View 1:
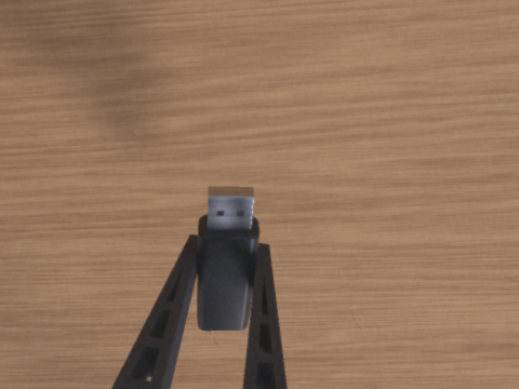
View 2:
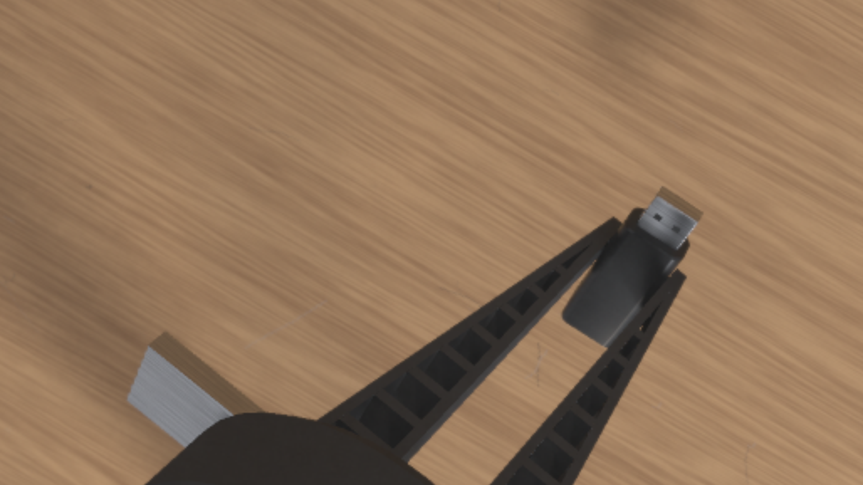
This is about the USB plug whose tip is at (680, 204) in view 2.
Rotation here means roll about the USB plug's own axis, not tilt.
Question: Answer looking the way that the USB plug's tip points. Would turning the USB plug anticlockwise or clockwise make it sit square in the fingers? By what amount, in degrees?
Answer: Anticlockwise, 9°
